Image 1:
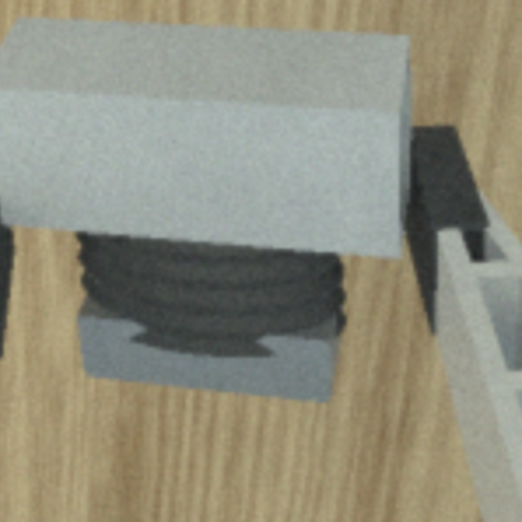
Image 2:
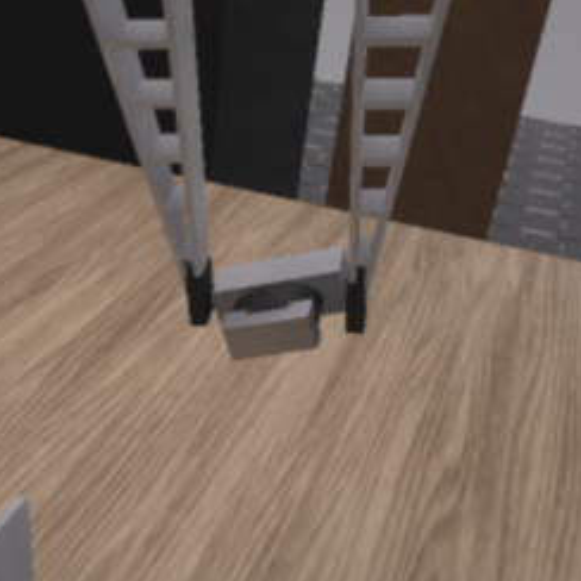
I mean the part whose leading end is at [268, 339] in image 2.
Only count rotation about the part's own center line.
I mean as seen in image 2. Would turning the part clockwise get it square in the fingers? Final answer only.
yes
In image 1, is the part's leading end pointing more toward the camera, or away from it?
away
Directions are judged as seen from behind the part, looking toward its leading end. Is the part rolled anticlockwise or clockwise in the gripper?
clockwise
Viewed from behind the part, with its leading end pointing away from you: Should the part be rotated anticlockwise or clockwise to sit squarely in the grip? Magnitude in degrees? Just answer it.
13 degrees anticlockwise
